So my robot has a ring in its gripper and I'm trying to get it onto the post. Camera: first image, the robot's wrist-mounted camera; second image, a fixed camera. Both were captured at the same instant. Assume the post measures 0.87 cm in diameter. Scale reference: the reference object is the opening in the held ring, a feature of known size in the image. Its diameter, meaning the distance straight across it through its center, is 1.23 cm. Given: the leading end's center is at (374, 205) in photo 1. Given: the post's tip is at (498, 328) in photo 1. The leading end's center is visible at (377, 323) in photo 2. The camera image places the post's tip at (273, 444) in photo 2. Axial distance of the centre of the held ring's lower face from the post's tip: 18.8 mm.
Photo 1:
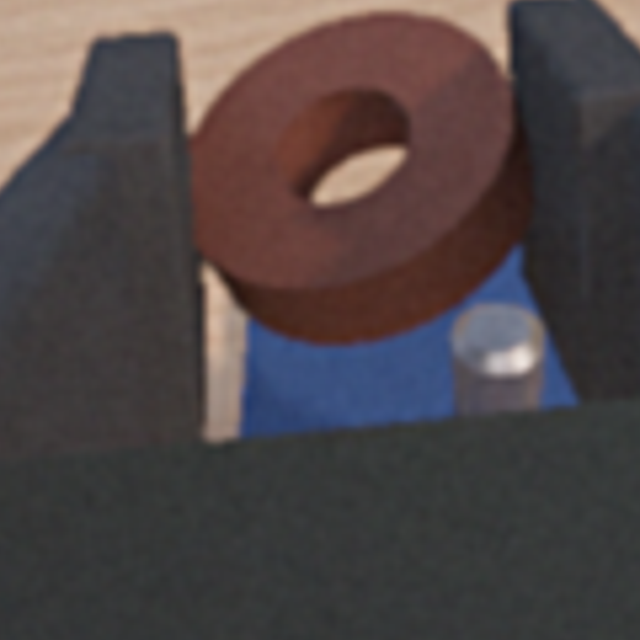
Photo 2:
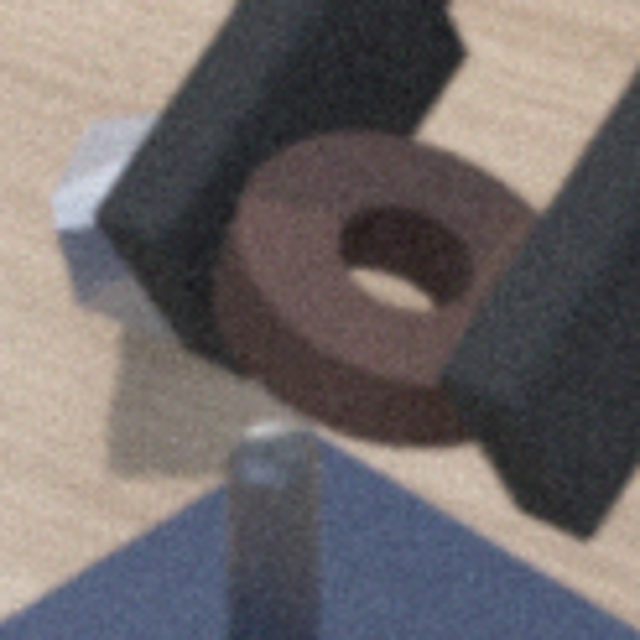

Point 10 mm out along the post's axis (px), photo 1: (499, 256)
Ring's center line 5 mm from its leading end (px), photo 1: (355, 169)
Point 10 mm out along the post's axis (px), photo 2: (273, 357)
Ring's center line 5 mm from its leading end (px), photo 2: (394, 284)
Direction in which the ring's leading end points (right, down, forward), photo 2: [-0.19, 0.67, 0.72]
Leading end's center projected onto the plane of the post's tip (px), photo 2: (374, 489)
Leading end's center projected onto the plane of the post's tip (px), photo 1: (381, 344)
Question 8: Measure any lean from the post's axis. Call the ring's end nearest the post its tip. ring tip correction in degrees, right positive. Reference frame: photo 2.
15.4
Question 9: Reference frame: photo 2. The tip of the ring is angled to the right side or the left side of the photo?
It is angled to the left side.
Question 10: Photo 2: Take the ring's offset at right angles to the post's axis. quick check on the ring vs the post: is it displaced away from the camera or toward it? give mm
toward the camera, 6.2 mm
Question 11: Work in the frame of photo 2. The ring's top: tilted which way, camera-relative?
Toward the camera.
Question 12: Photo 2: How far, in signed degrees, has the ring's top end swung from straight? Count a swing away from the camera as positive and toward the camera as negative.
-8.7°
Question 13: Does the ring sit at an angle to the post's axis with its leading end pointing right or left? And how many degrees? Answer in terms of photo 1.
Right, 17.0°
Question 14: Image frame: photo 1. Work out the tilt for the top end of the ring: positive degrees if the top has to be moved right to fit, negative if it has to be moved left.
+17.0°
